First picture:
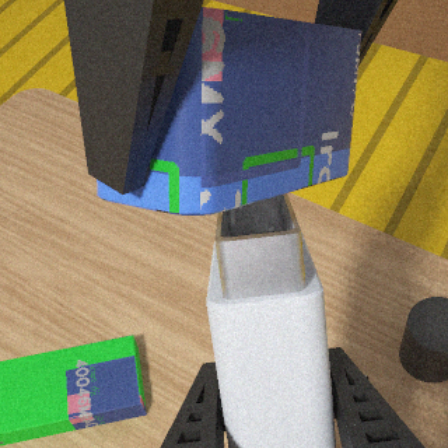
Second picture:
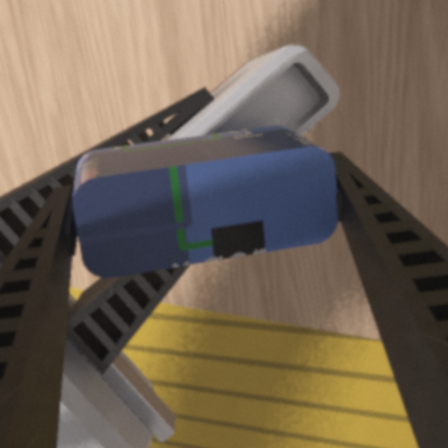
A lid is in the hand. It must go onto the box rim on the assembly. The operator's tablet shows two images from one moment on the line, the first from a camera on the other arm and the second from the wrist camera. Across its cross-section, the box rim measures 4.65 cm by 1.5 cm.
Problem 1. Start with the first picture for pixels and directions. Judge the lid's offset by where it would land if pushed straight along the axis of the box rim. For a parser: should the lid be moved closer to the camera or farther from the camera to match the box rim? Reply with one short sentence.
It should be moved farther from the camera.
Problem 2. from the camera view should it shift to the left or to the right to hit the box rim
to the right
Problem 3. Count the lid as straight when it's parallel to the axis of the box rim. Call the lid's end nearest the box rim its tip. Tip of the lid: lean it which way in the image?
Right
